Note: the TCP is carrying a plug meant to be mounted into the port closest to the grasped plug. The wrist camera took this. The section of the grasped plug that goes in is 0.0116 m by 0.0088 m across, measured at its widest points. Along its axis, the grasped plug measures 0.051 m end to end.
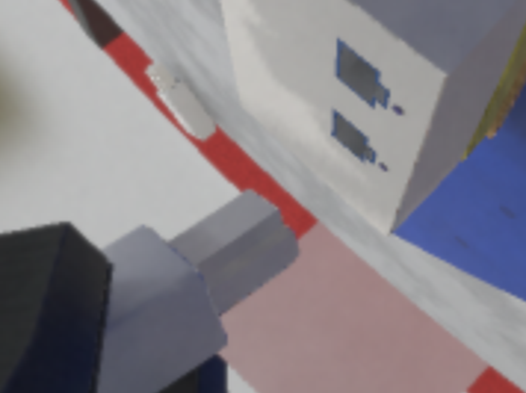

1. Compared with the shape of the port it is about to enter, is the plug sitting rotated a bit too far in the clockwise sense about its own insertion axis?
No

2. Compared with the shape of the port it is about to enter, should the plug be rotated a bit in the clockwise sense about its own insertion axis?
Yes

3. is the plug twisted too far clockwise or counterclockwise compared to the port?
counterclockwise

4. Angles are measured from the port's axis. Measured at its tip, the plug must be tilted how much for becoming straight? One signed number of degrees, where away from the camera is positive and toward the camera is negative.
-12°

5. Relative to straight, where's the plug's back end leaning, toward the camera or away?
It's leaning toward the camera.

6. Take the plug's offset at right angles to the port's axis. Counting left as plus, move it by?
8.0 mm

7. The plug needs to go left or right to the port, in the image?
Left

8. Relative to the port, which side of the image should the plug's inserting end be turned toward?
Left

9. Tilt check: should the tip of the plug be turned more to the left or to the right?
left

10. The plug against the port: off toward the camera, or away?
away

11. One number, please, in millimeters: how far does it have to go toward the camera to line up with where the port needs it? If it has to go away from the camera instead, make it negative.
+2.2 mm
